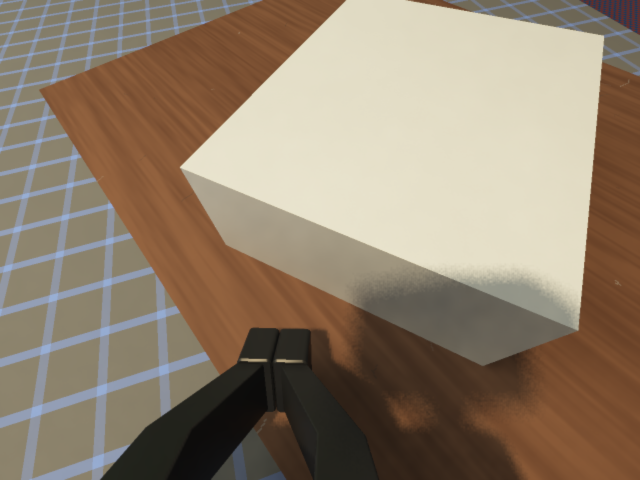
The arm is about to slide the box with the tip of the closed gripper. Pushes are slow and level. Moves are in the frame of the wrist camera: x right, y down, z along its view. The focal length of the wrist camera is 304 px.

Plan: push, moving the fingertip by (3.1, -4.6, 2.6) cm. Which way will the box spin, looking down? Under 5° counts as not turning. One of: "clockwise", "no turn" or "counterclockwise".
no turn

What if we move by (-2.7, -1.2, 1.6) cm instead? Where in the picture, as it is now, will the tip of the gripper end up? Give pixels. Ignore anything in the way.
(221, 308)

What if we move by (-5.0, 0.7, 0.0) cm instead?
(142, 371)
